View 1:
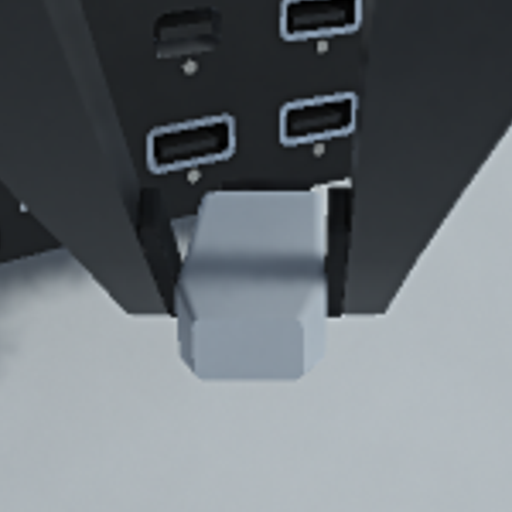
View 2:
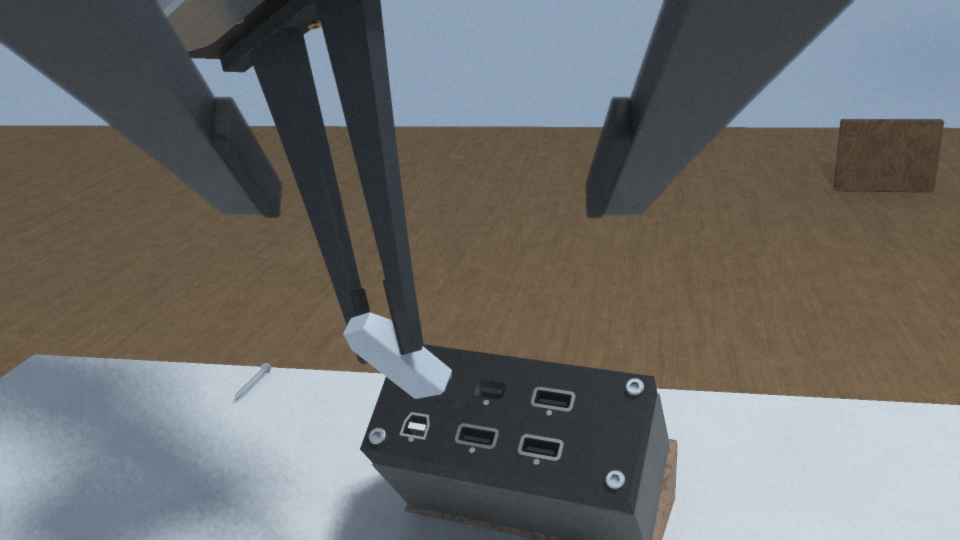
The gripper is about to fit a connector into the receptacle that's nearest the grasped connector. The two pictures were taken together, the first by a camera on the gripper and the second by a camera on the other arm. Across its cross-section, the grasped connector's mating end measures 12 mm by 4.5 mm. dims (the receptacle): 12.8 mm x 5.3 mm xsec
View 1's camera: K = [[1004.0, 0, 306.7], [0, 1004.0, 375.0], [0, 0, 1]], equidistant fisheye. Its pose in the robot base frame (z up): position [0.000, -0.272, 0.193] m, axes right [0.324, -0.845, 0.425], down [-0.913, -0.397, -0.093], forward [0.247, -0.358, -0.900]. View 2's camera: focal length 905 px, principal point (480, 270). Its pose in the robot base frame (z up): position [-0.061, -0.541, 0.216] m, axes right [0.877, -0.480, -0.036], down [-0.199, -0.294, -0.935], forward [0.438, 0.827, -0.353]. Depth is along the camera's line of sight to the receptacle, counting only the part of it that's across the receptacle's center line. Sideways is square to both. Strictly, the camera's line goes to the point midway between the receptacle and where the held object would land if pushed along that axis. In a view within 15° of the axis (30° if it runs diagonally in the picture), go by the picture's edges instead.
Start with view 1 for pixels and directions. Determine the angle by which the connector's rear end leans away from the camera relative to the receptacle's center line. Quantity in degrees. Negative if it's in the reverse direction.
-28
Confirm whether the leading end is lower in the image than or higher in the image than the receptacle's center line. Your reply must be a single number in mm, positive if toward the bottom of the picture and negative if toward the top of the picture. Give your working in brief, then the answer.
Leading end at (266, 194), receptacle at (191, 143)
Gap along the axis ≈ 24.0 mm
Pushed straight in, it lands at (191, 139)
Its miss has a component of 3.3 px toward the top of the picture
Scale that way ≈ 6.42 px/mm
Offset = 3.3 / 6.42 = 0.5 mm
Answer: -0.5
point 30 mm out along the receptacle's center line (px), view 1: (288, 216)
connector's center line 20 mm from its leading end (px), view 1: (259, 248)
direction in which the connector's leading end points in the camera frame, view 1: [0.00, -0.48, 0.88]
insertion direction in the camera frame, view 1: [-0.52, -0.50, 0.70]
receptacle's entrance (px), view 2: (476, 436)
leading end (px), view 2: (458, 405)
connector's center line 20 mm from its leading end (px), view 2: (416, 371)
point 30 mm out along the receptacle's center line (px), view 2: (453, 399)
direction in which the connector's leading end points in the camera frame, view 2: [0.66, 0.60, 0.45]
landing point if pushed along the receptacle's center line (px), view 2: (477, 434)
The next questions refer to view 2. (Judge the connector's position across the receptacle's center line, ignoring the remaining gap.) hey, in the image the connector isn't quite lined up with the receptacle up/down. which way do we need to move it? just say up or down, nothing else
down
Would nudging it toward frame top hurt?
Yes
